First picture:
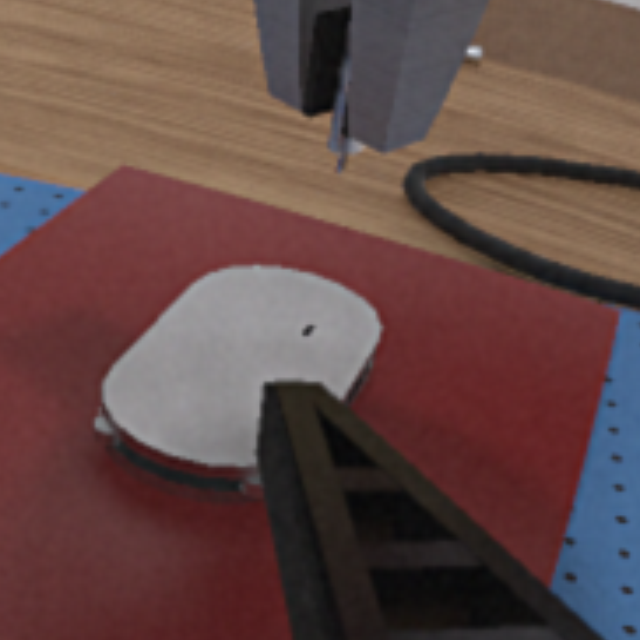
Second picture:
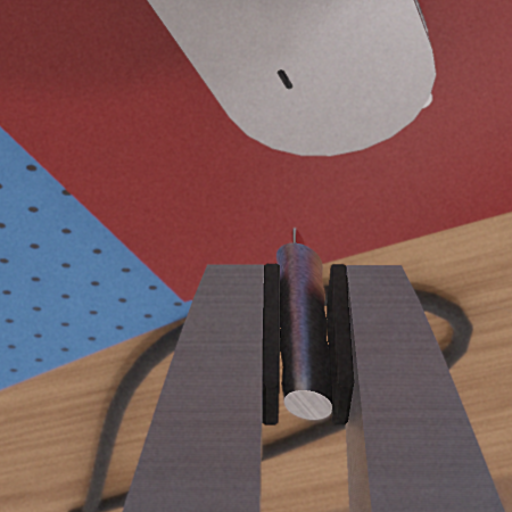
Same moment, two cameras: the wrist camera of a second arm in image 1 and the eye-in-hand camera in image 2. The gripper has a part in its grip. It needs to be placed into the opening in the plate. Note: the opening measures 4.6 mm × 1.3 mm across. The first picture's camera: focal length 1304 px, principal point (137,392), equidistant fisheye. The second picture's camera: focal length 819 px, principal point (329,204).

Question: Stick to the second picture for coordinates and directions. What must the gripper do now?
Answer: Roll the part 2° anticlockwise, as seen from its tail end. Move the part 1 mm to the left and 2 mm nearer to the camera. Then push it straight in.

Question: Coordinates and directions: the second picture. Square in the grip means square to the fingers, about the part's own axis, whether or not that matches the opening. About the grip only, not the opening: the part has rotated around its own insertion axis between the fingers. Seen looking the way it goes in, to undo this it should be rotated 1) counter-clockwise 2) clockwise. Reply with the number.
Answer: 2
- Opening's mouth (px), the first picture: (308,330)
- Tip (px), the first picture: (340,171)
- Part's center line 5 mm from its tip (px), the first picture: (345,143)
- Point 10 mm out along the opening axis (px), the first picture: (317,280)
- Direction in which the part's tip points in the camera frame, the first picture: [-0.10, 0.84, 0.54]
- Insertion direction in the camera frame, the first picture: [-0.10, 0.84, 0.54]
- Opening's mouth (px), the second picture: (285,79)
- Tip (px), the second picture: (298,234)
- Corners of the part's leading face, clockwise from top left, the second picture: (291,228), (296,227), (304,240), (300,241)
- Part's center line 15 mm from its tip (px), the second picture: (303,327)
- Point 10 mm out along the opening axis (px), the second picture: (287,124)
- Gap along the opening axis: 30 mm
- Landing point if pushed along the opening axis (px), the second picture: (289,87)
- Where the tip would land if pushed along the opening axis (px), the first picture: (311,326)
